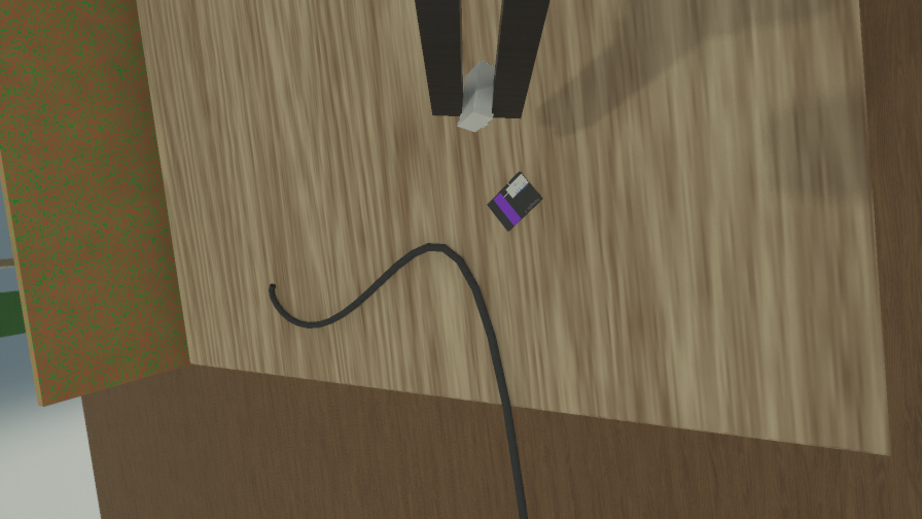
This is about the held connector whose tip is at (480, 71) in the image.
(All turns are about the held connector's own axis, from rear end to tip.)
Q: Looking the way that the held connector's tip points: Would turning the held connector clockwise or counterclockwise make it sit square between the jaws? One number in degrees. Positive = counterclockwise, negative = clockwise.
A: 25
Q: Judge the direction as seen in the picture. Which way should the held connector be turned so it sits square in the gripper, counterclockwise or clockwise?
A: counterclockwise
